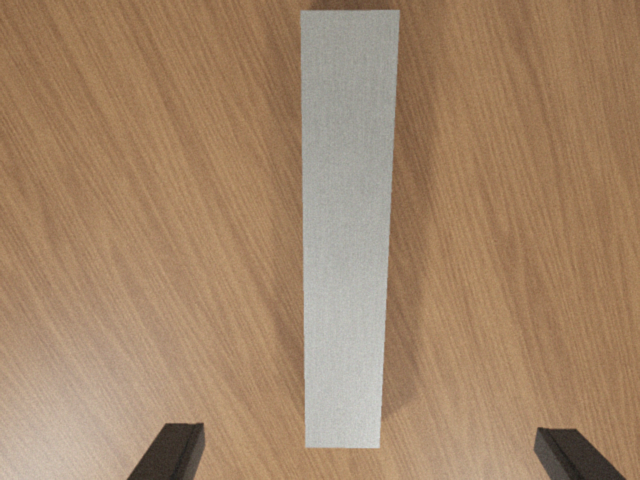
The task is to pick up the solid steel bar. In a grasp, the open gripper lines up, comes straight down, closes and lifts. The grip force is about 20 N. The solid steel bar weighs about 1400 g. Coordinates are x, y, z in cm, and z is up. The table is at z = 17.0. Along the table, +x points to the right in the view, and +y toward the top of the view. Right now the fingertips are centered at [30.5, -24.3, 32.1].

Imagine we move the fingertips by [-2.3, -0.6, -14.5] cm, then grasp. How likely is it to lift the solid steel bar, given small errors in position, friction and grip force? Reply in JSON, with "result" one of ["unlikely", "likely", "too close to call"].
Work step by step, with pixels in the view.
Open fingertips: [233, 251] and [370, 252]
Their height above the table: 0.5 cm
Way in: a finger hits the solid steel bar at [373, 255].
Answer: {"result": "unlikely"}

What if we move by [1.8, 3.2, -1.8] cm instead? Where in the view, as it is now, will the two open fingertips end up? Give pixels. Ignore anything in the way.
[288, 269] and [595, 272]

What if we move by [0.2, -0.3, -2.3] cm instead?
[234, 382] and [502, 386]

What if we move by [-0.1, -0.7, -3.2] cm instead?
[229, 376] and [479, 379]

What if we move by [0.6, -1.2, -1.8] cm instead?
[248, 422] and [520, 425]
